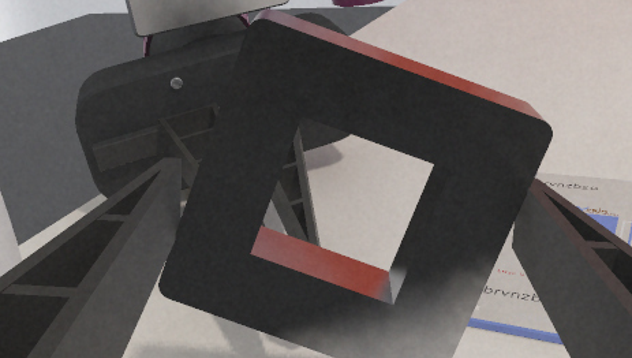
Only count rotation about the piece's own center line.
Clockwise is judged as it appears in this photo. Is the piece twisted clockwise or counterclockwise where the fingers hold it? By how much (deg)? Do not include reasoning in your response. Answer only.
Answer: clockwise, 17°
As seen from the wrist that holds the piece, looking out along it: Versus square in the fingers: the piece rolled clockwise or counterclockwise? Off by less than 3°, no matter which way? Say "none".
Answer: clockwise
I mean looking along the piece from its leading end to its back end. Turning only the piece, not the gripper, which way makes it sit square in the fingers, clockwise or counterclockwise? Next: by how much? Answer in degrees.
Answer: clockwise, 17°
